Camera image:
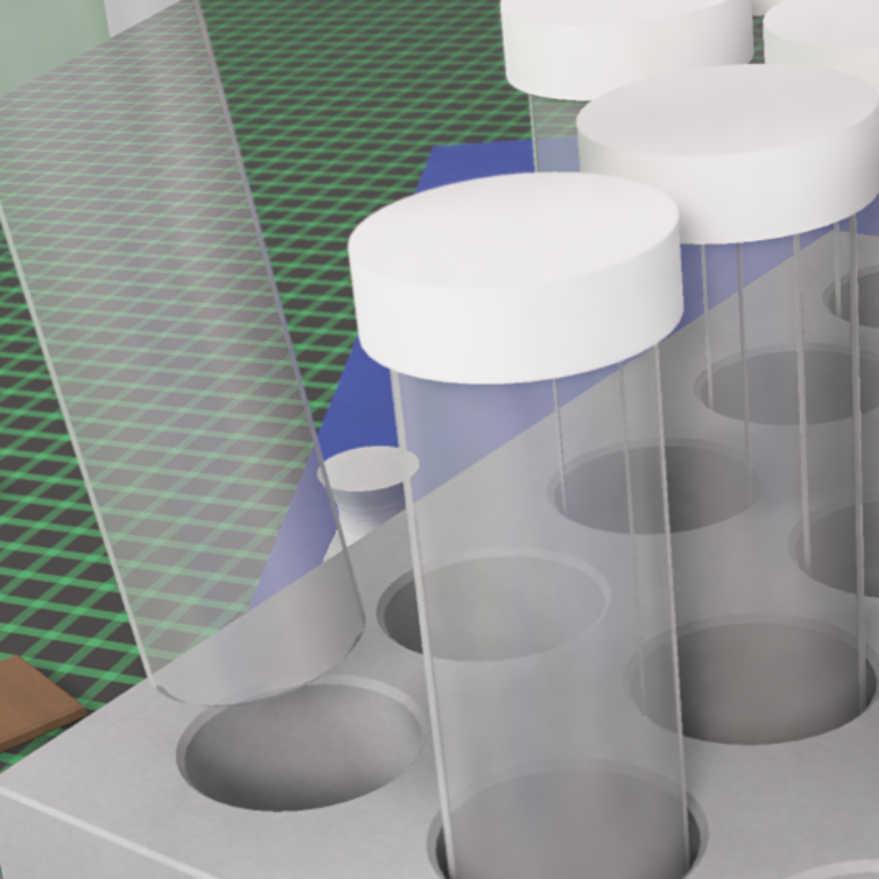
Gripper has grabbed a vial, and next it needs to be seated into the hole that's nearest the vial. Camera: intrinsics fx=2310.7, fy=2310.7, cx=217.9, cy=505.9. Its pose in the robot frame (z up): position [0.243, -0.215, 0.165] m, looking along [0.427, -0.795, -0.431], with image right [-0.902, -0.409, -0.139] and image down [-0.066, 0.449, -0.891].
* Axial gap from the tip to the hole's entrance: 13.6 mm
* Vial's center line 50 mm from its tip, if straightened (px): [189, 202]
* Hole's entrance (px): [301, 739]
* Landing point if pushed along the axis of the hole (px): [274, 758]
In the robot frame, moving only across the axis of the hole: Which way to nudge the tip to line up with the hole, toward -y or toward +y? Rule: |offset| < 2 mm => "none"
-y
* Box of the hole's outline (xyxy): [184, 678, 420, 806]
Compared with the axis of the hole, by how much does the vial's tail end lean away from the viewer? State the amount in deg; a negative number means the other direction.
0.5
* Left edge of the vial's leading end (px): [160, 675]
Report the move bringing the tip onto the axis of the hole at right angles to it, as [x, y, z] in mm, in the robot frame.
[-1.5, -4.2, 0.0]
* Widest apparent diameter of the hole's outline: 238 px
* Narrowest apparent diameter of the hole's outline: 125 px
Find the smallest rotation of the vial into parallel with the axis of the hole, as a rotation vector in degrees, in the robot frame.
[3, -6, 0]
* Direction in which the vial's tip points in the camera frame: [0.26, 0.87, 0.42]
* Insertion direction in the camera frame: [0.14, 0.89, 0.43]
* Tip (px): [257, 650]
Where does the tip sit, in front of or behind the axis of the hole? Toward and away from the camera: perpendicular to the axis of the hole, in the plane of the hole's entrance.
In front
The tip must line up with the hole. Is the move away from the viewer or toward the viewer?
Away
